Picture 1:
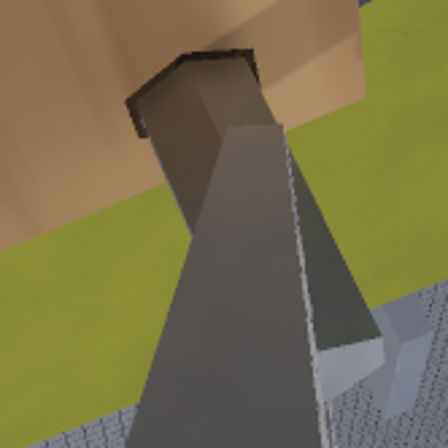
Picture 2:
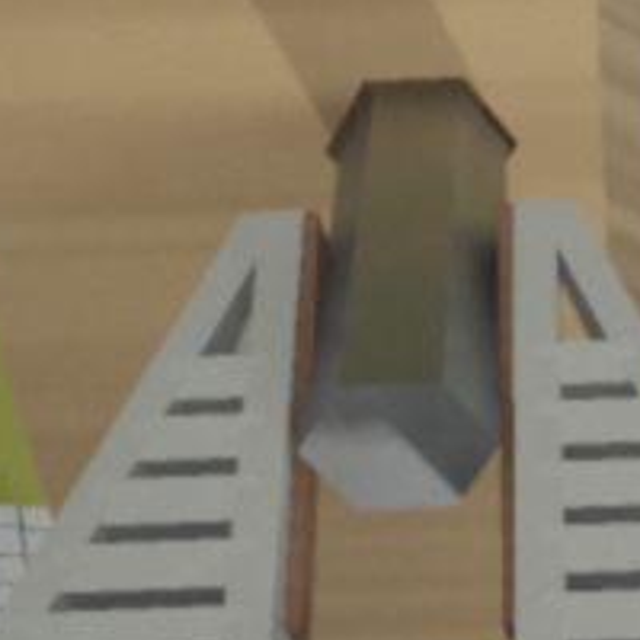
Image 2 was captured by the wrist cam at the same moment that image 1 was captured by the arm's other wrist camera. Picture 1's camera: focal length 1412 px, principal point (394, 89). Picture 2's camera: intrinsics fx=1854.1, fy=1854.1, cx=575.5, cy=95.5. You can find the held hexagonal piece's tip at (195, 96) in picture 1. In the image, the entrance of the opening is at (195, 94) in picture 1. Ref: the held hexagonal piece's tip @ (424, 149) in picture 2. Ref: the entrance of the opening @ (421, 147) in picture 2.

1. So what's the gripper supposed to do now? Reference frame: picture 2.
It's lined up and straight, so guide it straight in.
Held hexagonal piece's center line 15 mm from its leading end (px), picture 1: (258, 232)
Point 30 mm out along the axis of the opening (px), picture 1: (328, 382)
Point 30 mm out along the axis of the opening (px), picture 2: (395, 454)
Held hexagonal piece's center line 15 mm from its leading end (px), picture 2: (412, 287)
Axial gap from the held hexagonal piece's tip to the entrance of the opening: 0.2 mm
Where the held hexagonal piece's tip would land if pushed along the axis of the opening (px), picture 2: (424, 147)
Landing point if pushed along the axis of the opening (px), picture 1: (194, 95)
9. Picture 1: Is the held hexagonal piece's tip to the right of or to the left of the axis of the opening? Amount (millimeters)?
0.1 mm left
